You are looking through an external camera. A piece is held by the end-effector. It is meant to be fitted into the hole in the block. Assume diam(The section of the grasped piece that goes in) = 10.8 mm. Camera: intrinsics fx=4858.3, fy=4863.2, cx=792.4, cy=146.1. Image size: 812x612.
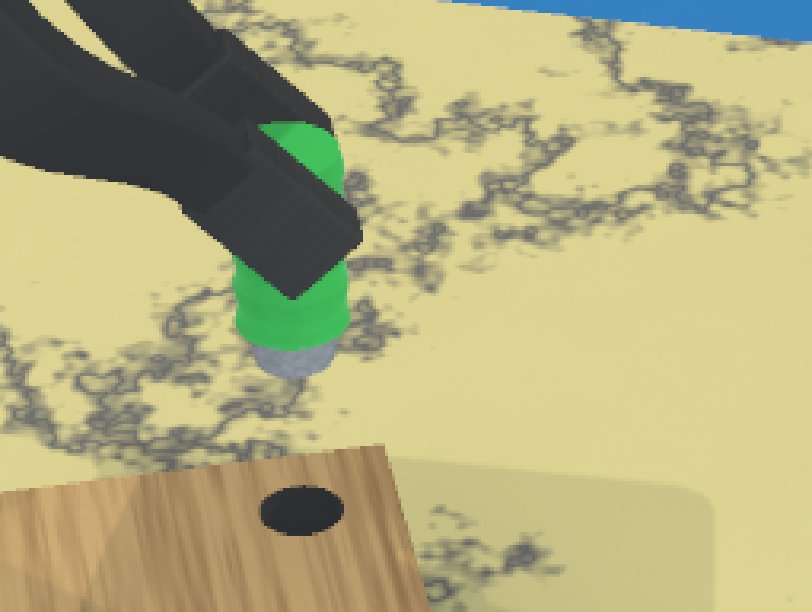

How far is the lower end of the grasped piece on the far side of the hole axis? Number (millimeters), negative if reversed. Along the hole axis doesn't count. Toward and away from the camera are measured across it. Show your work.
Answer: Tip at (294, 355), hole at (301, 510)
Gap along the axis ≈ 16.8 mm
Pushed straight in, it lands at (299, 460)
Its miss has a component of 50.1 px away from the camera
Scale that way ≈ 4.53 px/mm
Offset = 50.1 / 4.53 = 11.1 mm
Answer: +11.1
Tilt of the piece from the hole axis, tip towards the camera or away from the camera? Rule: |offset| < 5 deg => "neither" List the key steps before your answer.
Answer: If it were straight, the piece would be seen about 55° from end-on
It's seen about 55° from end-on
Its rear end leans 55 - 55 = 0°
Answer: neither
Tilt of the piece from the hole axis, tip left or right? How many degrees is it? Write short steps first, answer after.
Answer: Tip at (294, 355)
10 mm back along its center line: (291, 292)
If it were straight, that would be at (291, 292)
The difference has a component of 0.0 px right
At about 7.8 px/mm, that's 0.0 / 7.8 = 0.0 mm
Its rear end leans asin(0.0 / 10) = 0° that way
Answer: 0 deg
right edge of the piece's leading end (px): (334, 353)
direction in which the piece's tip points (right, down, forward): [-0.01, 0.84, 0.54]
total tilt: 0 deg
